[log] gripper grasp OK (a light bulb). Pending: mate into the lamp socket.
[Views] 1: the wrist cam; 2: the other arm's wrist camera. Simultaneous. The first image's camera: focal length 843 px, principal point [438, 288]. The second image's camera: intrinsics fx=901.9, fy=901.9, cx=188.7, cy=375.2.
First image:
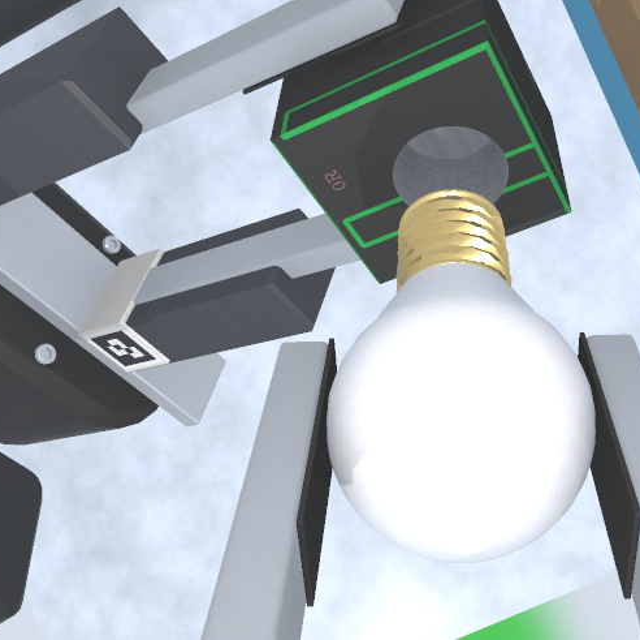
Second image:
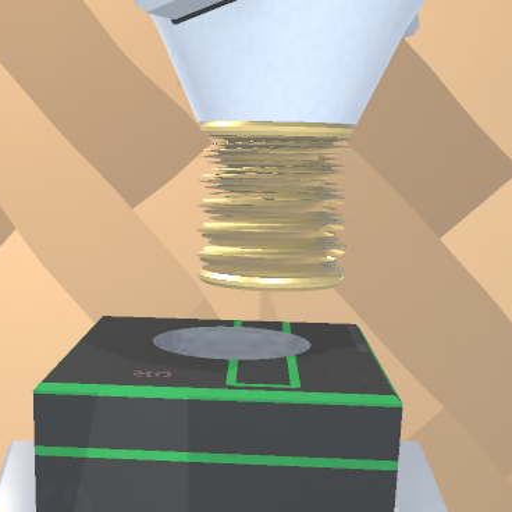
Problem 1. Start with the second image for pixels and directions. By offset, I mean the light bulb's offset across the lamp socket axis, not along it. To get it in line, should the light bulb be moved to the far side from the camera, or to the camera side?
To the far side from the camera, 2 mm.
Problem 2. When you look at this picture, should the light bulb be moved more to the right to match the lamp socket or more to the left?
left
